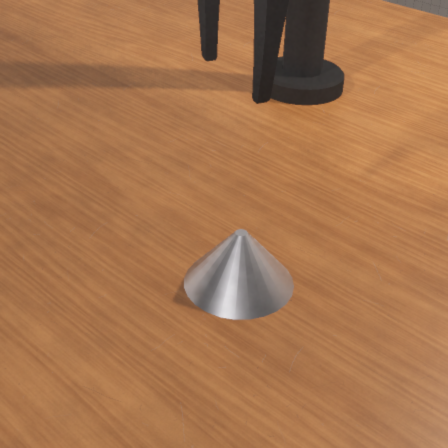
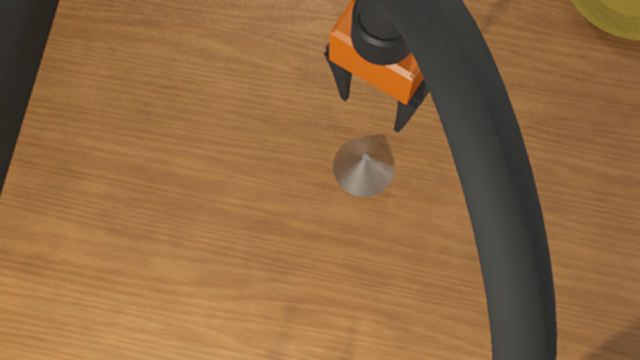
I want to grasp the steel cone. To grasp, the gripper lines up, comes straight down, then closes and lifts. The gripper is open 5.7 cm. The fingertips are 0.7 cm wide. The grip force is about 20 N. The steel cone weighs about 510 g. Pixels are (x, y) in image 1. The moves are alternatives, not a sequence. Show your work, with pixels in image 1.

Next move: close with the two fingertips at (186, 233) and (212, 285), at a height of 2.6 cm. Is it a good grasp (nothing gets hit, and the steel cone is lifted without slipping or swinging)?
Way in: clear.
Between the pads: nothing. They close 0.9 cm to the side of it.
Answer: No

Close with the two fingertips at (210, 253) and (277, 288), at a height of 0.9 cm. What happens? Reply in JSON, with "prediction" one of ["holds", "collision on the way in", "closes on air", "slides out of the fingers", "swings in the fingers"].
Way in: a finger hits the steel cone at (207, 252).
Answer: {"prediction": "collision on the way in"}
